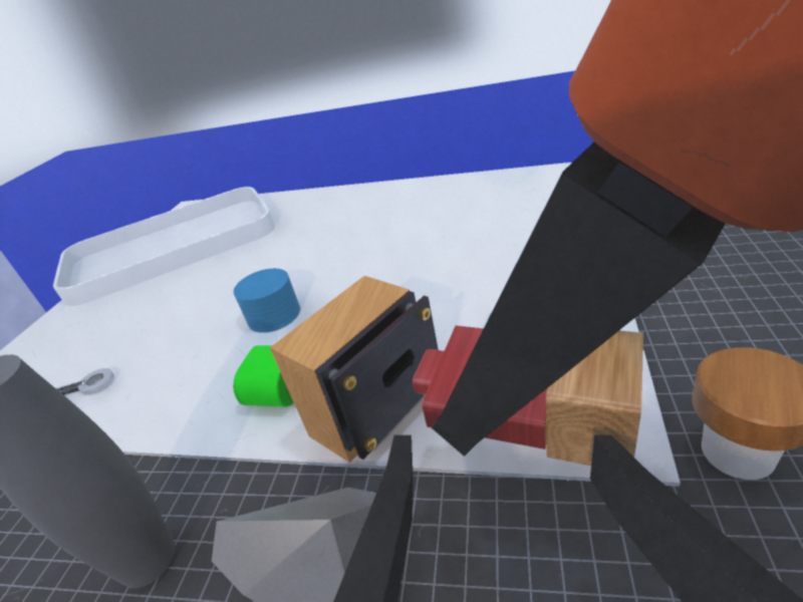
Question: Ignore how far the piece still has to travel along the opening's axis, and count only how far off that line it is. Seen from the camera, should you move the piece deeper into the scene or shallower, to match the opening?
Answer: Deeper
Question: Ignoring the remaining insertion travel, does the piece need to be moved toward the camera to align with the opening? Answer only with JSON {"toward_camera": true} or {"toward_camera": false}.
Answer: {"toward_camera": false}
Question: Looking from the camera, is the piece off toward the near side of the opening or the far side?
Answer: Near side
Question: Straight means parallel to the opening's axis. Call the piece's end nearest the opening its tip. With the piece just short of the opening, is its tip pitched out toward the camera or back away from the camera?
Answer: Out toward the camera
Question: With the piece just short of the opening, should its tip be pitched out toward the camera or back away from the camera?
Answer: Back away from the camera
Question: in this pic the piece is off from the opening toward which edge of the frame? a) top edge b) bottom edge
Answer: a
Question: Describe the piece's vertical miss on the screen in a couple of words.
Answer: Too far up
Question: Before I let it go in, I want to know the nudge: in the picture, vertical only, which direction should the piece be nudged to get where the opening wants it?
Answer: Down
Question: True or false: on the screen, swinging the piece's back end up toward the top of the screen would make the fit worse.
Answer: True
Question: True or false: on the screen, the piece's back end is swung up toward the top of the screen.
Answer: True
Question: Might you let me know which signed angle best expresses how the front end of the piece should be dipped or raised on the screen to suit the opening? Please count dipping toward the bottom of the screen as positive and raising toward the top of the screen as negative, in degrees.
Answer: -14°
